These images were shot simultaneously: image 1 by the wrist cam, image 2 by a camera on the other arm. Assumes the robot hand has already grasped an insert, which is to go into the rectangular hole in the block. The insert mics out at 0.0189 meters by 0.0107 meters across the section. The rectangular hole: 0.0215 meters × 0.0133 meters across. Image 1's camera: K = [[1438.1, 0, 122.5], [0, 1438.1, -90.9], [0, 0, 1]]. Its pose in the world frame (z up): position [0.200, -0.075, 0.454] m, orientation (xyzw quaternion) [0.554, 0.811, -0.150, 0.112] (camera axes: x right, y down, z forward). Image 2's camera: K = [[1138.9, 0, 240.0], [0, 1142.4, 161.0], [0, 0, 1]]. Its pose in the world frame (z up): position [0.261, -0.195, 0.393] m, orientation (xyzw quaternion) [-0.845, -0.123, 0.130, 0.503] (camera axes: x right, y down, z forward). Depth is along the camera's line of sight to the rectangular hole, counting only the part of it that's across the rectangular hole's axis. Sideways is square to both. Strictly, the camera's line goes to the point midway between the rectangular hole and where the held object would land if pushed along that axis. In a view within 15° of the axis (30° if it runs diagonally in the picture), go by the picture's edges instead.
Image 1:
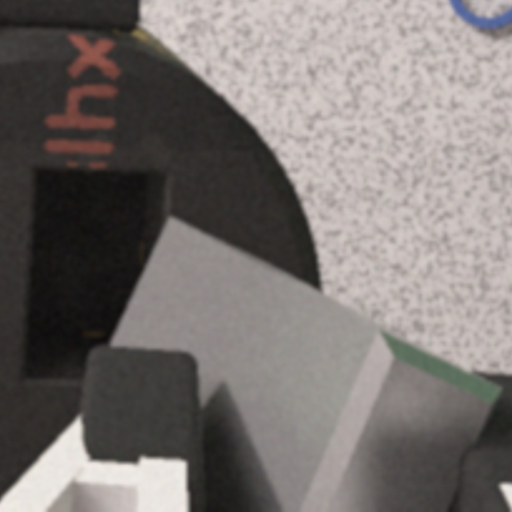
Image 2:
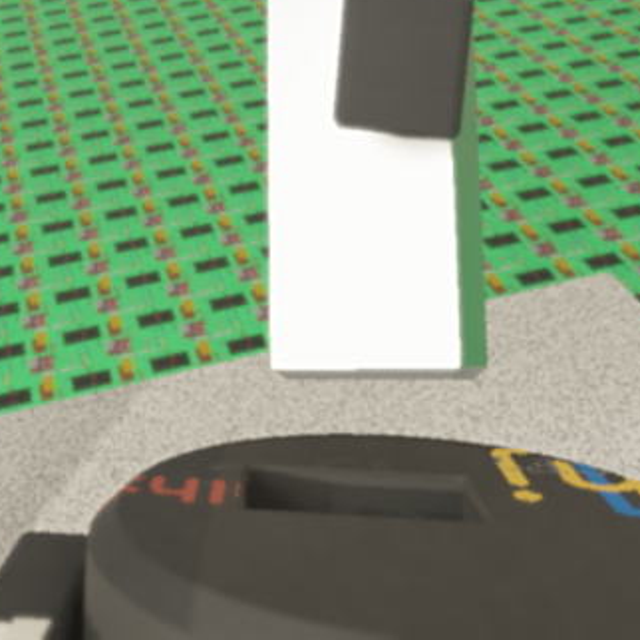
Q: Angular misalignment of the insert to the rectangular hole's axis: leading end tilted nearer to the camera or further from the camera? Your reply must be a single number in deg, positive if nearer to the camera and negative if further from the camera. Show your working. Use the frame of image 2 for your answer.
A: If it were straight, the insert would be seen about 79° from end-on
It's seen about 90° from end-on
Its back end leans 90 - 79 = 11° further from the camera, so its leading end points nearer to the camera
=> +11
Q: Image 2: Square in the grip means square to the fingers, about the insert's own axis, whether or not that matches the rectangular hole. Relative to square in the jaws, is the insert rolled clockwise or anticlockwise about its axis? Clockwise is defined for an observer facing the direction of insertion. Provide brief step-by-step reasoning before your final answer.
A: Across its leading end, its midline runs from [304, 379] to [462, 379]
Square in the fingers, that would run from [297, 380] to [465, 379]
So it's rolled about 23° clockwise
=> clockwise
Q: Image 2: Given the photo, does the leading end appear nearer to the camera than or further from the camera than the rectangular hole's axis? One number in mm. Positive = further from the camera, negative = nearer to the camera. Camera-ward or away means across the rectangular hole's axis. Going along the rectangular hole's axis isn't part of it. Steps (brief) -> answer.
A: Image 2: leading end at [381, 379], rectangular hole at [359, 491]
Image 1: leading end at [170, 327], rectangular hole at [96, 276]
Let g be the gap along the axis, d the offset away from image 2's camera, and s the offset to the right in image 2
s ≈ 1.6 mm
In image 2 it looks 10.8 mm out along the axis: 0.96 g + 0.29 d = 10.8
In image 1 it looks 5.3 mm across the axis (right is positive): 0.91 d - 0.42 s = 5.3
Solving: g = 9.3 mm, d = 6.6 mm
=> +6.6
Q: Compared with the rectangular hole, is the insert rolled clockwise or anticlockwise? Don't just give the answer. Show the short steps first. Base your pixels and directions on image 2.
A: Across its leading end, its midline runs from [304, 379] to [462, 379]
Matched to the rectangular hole, that would run from [297, 380] to [464, 379]
So it's rolled about 24° clockwise
=> clockwise
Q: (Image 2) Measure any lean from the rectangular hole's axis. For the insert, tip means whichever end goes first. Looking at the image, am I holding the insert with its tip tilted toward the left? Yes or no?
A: No
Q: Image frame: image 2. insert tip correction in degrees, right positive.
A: -4
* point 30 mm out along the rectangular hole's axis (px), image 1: [128, 380]
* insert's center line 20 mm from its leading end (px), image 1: [252, 389]
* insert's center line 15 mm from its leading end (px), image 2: [377, 229]
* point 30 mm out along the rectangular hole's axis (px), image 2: [374, 170]
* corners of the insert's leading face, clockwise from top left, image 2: [287, 380], [320, 379], [474, 379], [450, 379]
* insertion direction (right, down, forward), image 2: [-0.04, 1.00, 0.02]
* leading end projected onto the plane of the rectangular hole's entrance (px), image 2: [376, 472]
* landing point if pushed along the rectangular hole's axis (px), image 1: [158, 299]
